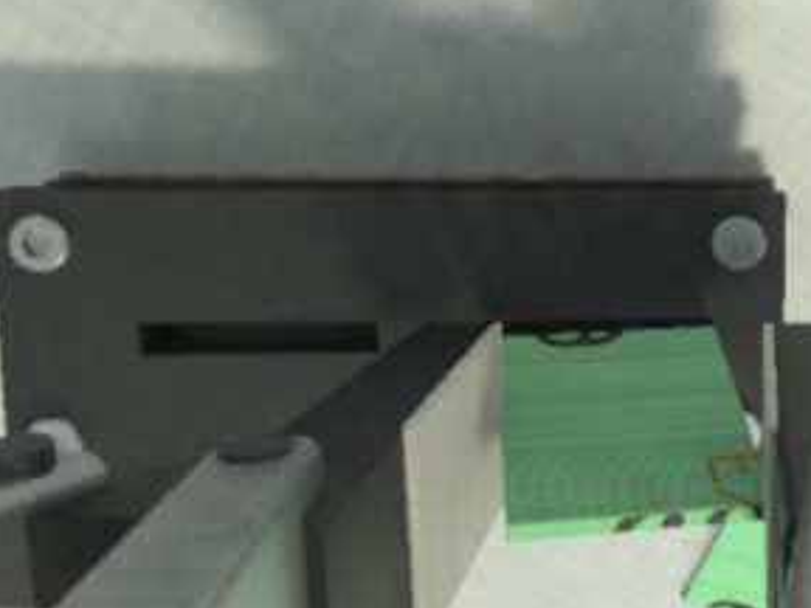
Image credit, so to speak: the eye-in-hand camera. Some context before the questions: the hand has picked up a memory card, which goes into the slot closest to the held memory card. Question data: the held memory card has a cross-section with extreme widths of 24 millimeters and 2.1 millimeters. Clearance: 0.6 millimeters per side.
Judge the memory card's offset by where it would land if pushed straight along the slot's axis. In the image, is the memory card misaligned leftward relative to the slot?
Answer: No
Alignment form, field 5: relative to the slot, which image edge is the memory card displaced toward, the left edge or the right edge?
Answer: Right edge
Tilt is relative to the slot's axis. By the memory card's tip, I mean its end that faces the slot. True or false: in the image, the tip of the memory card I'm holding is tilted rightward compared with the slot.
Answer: False
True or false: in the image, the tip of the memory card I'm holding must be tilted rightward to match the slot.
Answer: True
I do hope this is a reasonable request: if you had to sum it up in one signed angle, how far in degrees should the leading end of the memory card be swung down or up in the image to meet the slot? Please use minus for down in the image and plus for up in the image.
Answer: -19.4°
